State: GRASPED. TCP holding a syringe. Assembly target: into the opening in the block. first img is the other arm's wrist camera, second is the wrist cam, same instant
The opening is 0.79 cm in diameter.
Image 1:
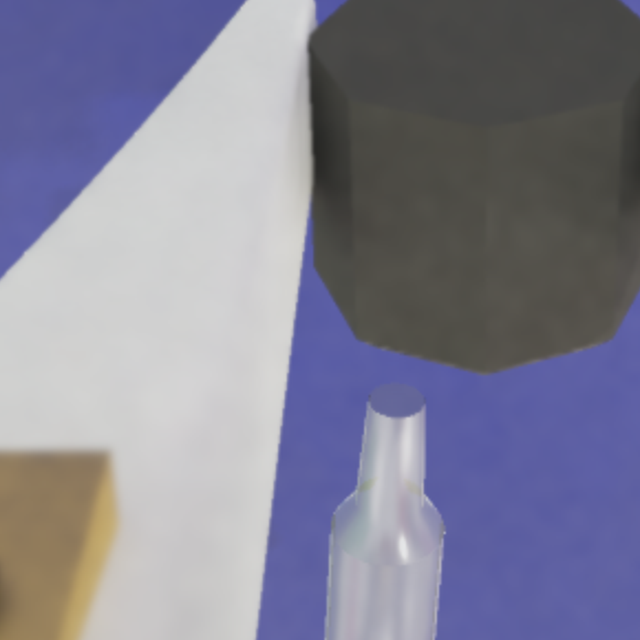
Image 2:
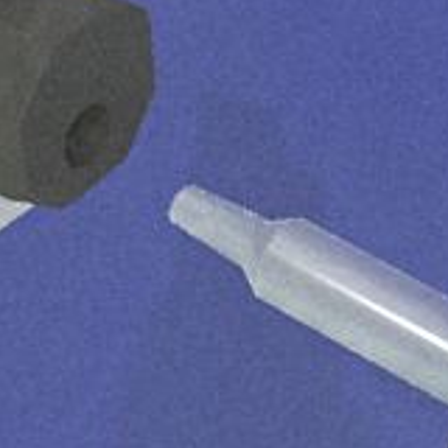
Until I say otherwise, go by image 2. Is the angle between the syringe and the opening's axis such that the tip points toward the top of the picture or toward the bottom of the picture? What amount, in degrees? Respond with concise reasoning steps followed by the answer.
Tip at (183, 203)
30 mm back along its center line: (409, 328)
If it were straight, that would be at (418, 309)
The difference has a component of 21.4 px toward the bottom of the picture
At about 9.43 px/mm, that's 21.4 / 9.43 = 2.3 mm
Its back end leans asin(2.3 / 30) = 4° that way, so its tip points toward the top of the picture
Final answer: Up, 4°

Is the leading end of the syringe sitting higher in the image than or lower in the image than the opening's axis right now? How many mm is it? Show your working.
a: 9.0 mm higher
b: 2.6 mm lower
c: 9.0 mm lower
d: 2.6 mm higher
Tip at (183, 203), opening at (88, 135)
Gap along the axis ≈ 12.6 mm
Pushed straight in, it lands at (90, 162)
Its miss has a component of 23.2 px toward the bottom of the picture
Scale that way ≈ 8.9 px/mm
Offset = 23.2 / 8.9 = 2.6 mm
Final answer: b

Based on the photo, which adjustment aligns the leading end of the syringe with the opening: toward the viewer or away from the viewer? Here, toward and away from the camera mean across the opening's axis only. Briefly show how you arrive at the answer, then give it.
Image 2: tip at (183, 203), opening at (88, 135)
Image 1: tip at (396, 400), opening at (439, 283)
Let g be the gap along the axis, d the offset away from image 2's camera, and s the offset downward in image 2
s ≈ 2.6 mm
In image 2 it looks 12.2 mm out along the axis: 0.85 g + 0.53 d - 0.01 s = 12.2
In image 1 it looks 9.6 mm out along the axis: 0.82 g - 0.51 d + 0.26 s = 9.6
Solving: g = 12.6 mm, d = 2.8 mm
Final answer: Toward

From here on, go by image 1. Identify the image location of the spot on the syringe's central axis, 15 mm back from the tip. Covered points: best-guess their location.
(386, 541)

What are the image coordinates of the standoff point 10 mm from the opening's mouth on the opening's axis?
(440, 385)

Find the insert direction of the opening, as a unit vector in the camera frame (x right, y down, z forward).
[0.00, -0.91, -0.42]

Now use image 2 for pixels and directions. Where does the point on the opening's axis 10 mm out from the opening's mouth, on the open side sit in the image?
(162, 168)

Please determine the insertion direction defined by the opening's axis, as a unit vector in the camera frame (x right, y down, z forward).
[-0.90, -0.38, 0.23]

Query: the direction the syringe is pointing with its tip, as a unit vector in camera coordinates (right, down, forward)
[-0.87, -0.45, 0.22]

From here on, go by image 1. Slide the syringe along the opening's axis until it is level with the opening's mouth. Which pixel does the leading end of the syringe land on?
(394, 274)
